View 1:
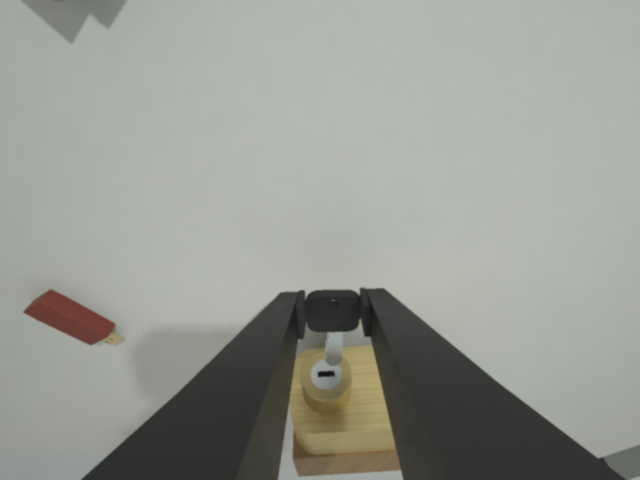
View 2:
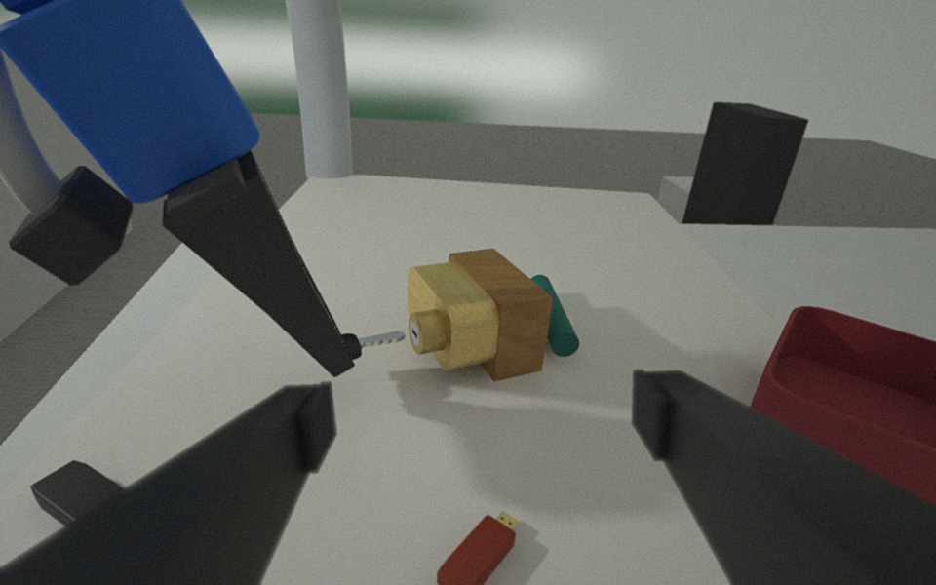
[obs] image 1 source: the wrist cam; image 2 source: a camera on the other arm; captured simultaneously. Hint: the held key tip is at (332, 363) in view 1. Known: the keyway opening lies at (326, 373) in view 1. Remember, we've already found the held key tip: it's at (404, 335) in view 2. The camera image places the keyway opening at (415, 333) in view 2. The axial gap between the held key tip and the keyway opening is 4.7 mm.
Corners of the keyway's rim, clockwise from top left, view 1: (317, 371), (334, 370), (334, 376), (317, 377)
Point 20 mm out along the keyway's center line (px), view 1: (324, 348)
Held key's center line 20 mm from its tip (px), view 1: (332, 334)
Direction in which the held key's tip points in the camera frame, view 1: [0.02, 0.80, 0.60]
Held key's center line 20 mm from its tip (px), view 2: (366, 342)
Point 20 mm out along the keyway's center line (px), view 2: (377, 340)
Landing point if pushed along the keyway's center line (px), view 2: (412, 333)
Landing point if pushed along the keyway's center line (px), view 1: (333, 369)
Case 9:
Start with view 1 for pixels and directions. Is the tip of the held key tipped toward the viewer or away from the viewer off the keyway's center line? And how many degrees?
2.1° toward
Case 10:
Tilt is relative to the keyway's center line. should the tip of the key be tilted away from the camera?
yes
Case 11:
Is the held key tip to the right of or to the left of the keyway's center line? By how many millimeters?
3.1 mm right
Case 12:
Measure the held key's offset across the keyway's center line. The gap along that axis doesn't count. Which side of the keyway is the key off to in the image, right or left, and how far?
Right, 3.1 mm
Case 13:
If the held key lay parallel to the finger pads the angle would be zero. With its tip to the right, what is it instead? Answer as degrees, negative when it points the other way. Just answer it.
-1.7
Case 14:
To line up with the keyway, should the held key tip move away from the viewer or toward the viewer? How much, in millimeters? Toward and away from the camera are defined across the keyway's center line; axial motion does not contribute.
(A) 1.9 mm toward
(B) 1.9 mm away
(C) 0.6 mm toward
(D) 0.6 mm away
A
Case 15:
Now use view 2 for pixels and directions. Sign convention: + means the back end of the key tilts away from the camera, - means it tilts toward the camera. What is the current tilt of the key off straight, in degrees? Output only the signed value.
+2.2
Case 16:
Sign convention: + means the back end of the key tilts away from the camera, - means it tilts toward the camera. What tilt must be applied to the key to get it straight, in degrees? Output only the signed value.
-2.2
